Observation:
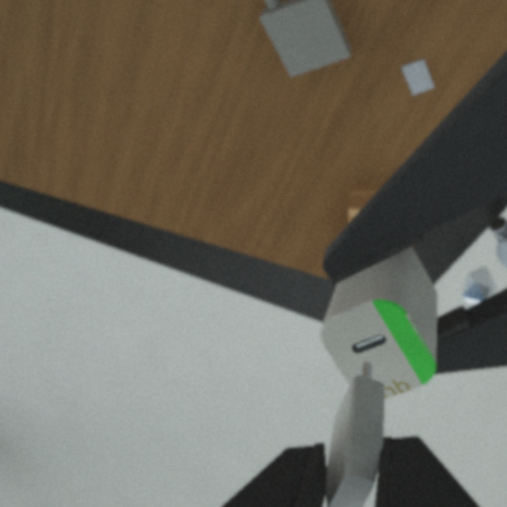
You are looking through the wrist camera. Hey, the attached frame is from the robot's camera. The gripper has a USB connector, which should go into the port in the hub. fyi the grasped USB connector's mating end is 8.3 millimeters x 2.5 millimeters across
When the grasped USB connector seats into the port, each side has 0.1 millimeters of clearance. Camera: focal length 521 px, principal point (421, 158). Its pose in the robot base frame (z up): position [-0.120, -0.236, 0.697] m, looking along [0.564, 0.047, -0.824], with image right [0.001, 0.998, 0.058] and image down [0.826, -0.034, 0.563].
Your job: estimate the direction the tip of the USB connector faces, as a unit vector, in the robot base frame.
[0.31, 0.01, -0.95]

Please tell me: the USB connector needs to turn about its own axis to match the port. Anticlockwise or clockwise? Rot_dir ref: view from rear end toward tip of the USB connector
Clockwise

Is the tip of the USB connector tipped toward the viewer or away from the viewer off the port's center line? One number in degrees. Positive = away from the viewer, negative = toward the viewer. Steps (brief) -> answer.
Tip at (362, 376)
20 mm back along its center line: (354, 454)
If it were straight, that would be at (344, 459)
The difference has a component of 6.0 px toward the viewer
At about 4.25 px/mm, that's 6.0 / 4.25 = 1.4 mm
Its rear end leans asin(1.4 / 20) = 4° that way, so its tip points away from the viewer
Answer: 4

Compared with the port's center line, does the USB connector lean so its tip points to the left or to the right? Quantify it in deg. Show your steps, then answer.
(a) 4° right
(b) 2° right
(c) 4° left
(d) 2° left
Tip at (362, 376)
20 mm back along its center line: (354, 454)
If it were straight, that would be at (344, 459)
The difference has a component of 8.8 px to the right
At about 5.69 px/mm, that's 8.8 / 5.69 = 1.5 mm
Its rear end leans asin(1.5 / 20) = 4° that way, so its tip points to the left
Answer: c

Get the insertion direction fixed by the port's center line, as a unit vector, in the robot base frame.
[0.26, 0.10, -0.96]

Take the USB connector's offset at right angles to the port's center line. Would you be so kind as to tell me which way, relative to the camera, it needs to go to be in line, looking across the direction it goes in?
Toward the camera

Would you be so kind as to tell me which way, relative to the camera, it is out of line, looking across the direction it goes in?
Away from the camera

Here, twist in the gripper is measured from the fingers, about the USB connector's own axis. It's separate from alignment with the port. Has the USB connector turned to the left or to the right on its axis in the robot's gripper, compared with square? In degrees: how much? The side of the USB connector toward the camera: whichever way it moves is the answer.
28° right

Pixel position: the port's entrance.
(368, 343)

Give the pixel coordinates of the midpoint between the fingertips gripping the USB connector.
(354, 460)

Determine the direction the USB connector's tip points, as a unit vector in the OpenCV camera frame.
[-0.04, -0.28, 0.96]

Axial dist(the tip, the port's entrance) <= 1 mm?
No

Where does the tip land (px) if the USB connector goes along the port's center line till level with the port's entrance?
(367, 351)
